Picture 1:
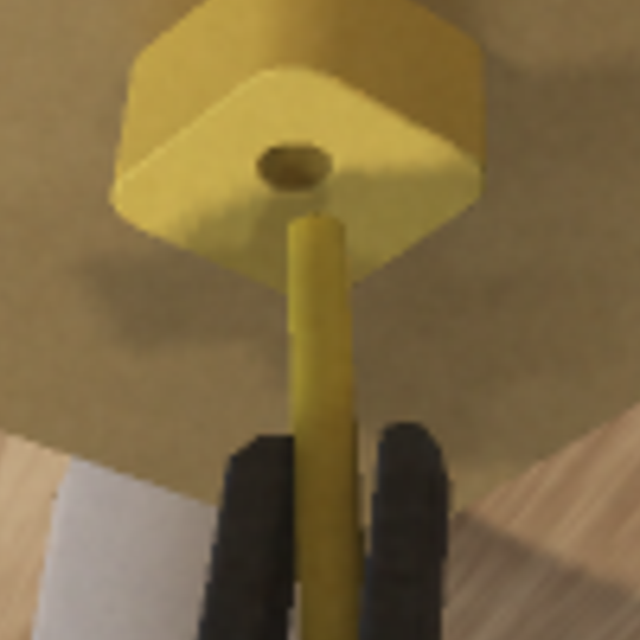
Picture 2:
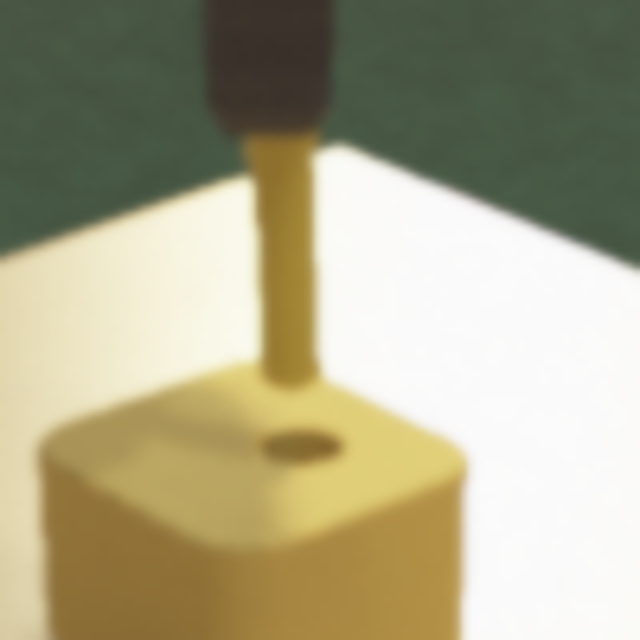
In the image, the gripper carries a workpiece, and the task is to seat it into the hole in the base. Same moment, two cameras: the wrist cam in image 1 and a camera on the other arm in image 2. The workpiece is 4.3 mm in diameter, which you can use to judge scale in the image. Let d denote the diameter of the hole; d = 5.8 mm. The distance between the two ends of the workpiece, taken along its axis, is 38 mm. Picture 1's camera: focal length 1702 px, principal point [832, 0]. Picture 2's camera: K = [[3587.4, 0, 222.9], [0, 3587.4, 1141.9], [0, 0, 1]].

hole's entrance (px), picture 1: [295, 168]
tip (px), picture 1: [315, 225]
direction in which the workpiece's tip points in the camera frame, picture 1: [-0.23, -0.72, 0.66]
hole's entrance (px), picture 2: [301, 445]
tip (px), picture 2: [291, 380]
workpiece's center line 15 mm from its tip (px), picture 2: [283, 162]
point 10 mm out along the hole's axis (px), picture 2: [300, 302]
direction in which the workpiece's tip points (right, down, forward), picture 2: [0.05, 0.76, 0.65]
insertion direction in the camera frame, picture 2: [0.02, 0.80, 0.59]
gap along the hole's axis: 5.4 mm
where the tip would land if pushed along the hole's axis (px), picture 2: [292, 457]
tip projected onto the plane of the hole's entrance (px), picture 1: [318, 170]
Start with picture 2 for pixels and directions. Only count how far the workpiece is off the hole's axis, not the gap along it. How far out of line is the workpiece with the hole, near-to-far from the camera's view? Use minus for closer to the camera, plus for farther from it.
-1.7 mm
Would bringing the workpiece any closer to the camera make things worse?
Yes
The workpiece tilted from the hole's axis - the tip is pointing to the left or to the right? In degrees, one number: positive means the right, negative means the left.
+2
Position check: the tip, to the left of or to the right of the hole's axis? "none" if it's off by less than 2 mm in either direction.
none
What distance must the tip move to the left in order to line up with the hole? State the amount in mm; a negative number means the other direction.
-0.6
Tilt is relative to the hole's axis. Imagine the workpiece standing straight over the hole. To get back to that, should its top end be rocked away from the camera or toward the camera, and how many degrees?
Away from the camera, 4 degrees.
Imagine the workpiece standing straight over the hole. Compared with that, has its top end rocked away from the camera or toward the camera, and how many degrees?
Toward the camera, 4 degrees.
